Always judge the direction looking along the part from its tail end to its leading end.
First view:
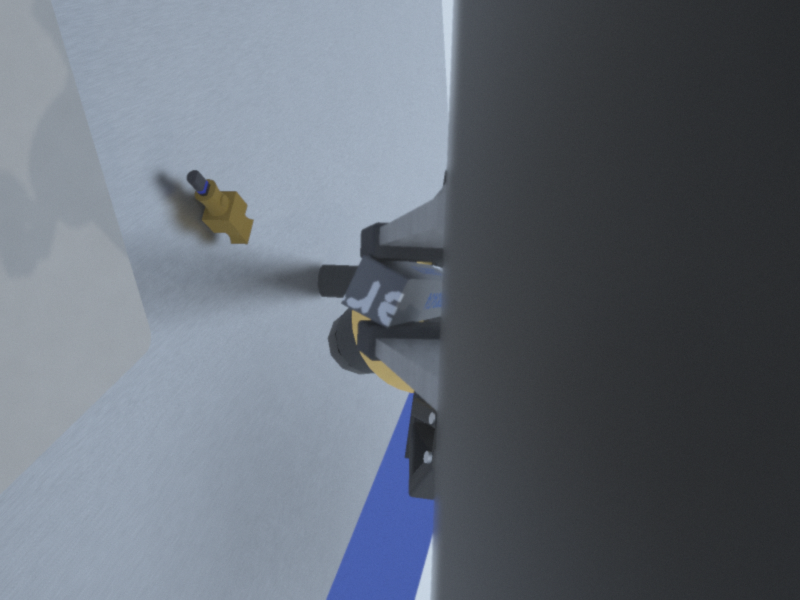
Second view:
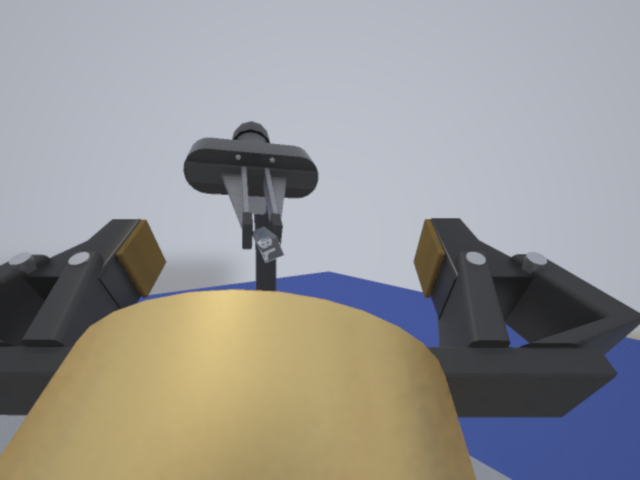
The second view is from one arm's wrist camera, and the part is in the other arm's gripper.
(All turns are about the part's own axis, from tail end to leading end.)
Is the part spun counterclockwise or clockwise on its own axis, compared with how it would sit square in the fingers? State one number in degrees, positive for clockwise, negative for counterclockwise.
24
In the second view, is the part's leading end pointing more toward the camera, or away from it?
Toward
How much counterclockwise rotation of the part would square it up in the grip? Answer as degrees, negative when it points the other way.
24
